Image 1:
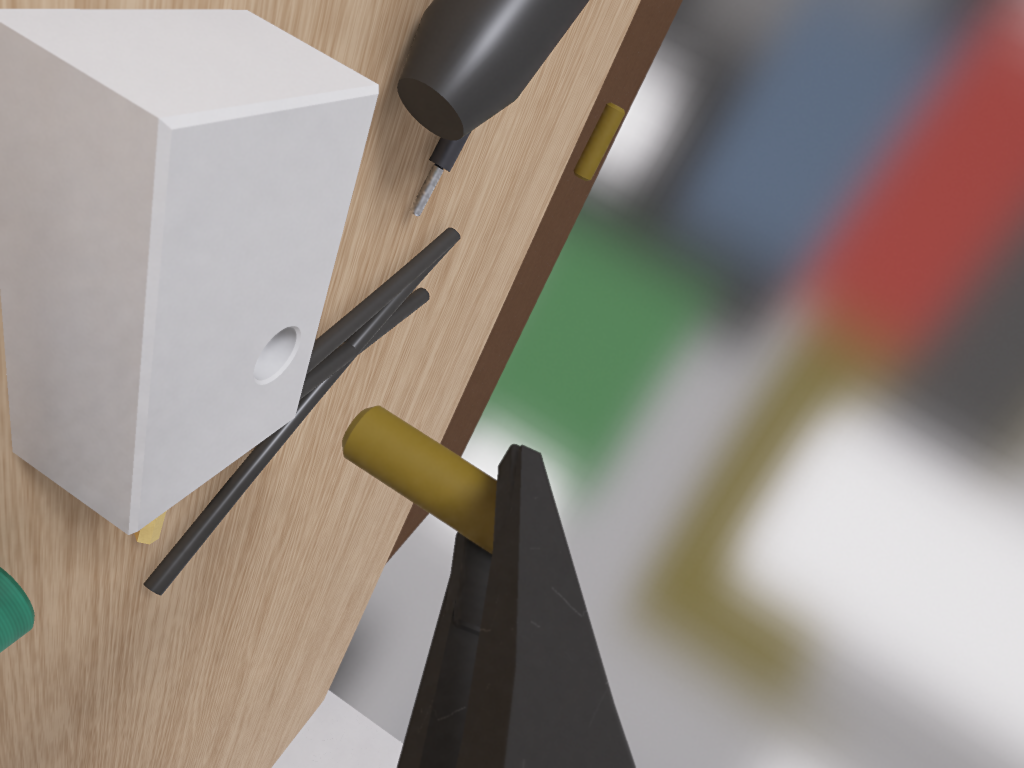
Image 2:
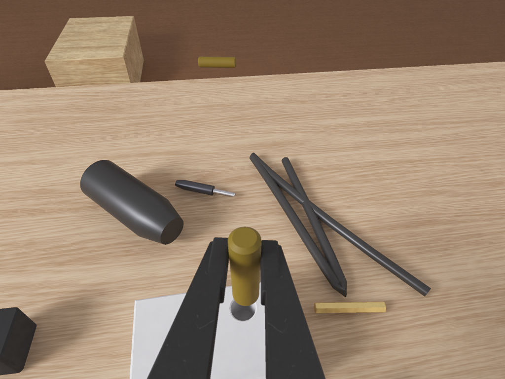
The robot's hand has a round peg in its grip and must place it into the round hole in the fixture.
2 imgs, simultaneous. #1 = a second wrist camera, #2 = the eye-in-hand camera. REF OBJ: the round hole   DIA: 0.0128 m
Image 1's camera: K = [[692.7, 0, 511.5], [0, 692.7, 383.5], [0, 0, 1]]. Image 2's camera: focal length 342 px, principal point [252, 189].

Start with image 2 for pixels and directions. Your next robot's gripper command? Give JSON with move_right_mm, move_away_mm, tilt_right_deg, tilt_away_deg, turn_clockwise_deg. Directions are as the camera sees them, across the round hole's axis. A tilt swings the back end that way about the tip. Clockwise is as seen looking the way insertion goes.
{"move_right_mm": -1.3, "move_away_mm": 4.1, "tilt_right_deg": 1, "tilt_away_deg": 0, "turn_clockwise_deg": 0}
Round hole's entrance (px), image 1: [278, 355]
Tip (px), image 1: [356, 427]
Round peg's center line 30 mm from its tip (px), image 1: [483, 509]
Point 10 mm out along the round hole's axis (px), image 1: [317, 380]
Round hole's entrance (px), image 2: [243, 307]
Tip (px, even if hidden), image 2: [245, 294]
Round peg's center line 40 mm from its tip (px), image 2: [244, 245]
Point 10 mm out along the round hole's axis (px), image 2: [243, 299]
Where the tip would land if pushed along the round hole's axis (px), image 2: [245, 315]
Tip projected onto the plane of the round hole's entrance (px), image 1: [263, 366]
